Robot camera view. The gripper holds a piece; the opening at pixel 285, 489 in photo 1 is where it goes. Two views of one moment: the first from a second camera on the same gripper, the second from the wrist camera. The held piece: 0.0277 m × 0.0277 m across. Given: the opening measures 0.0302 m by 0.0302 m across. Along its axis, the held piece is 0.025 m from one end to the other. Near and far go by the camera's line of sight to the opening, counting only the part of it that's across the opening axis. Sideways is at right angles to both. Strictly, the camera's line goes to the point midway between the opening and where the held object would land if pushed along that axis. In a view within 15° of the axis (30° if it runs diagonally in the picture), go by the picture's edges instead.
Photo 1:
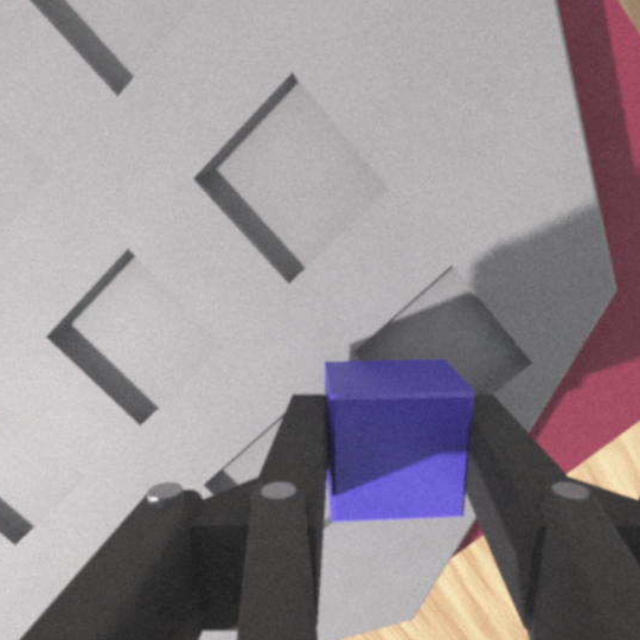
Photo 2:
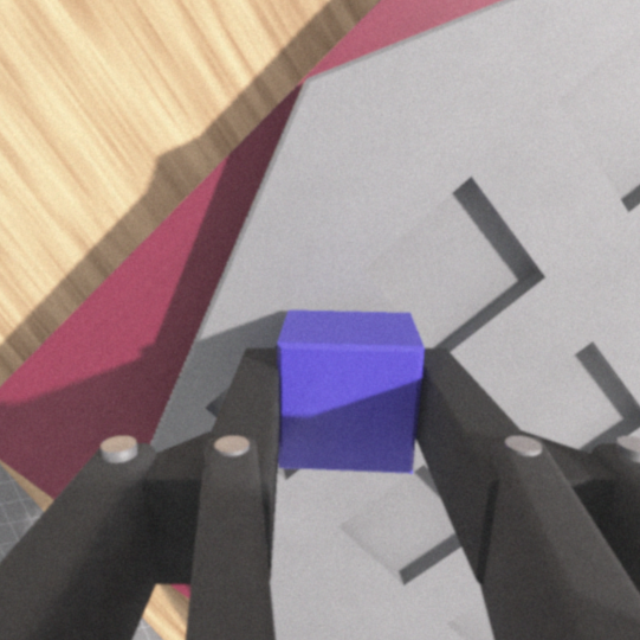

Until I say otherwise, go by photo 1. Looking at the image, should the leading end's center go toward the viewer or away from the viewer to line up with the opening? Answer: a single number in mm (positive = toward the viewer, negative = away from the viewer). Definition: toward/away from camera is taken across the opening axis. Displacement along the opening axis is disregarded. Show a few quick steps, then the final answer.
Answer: Photo 1: leading end at [383, 415], opening at [285, 489]
Photo 2: leading end at [346, 366], opening at [455, 273]
Let g be the gap along the axis, d the offset away from photo 1's camera, and s the offset to the right in photo 1
s ≈ 21.7 mm
In photo 1 it looks -23.1 mm out along the axis: 0.45 g + 0.88 d - 0.15 s = -23.1
In photo 2 it looks -4.0 mm out along the axis: 0.38 g - 0.48 d - 0.79 s = -4.0
Solving: g = 3.7 mm, d = -24.4 mm
Final answer: -24.4
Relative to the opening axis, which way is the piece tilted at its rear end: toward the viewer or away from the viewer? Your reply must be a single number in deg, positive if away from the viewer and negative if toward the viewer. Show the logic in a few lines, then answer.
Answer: Leading end at [383, 415]
20 mm back along its center line: [397, 450]
If it were straight, that would be at [386, 446]
The difference has a component of 2.6 px away from the viewer
At about 4.55 px/mm, that's 2.6 / 4.55 = 0.6 mm
Its rear end leans asin(0.6 / 20) = 2° that way, so its leading end points toward the viewer
Final answer: 2
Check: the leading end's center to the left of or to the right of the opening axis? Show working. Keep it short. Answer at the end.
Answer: Leading end at [383, 415], opening at [285, 489]
Gap along the axis ≈ 3.4 mm
Pushed straight in, it lands at [382, 411]
Its miss has a component of 86.3 px to the right
Scale that way ≈ 3.98 px/mm
Offset = 86.3 / 3.98 = 21.7 mm
Final answer: Right
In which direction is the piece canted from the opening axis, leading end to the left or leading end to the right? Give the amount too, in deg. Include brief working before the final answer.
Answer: Leading end at [383, 415]
20 mm back along its center line: [397, 450]
If it were straight, that would be at [386, 446]
The difference has a component of 10.9 px to the right
At about 4.86 px/mm, that's 10.9 / 4.86 = 2.2 mm
Its rear end leans asin(2.2 / 20) = 6° that way, so its leading end points to the left
Final answer: 6 degrees left
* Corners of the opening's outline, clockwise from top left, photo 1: [202, 485], [286, 411], [367, 494], [284, 561]
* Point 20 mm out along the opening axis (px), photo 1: [273, 528]
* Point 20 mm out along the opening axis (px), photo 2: [484, 299]
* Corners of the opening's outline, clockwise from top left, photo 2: [363, 270], [471, 176], [545, 277], [441, 359]
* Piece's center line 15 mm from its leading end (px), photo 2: [347, 391]
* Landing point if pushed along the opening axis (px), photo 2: [345, 360]
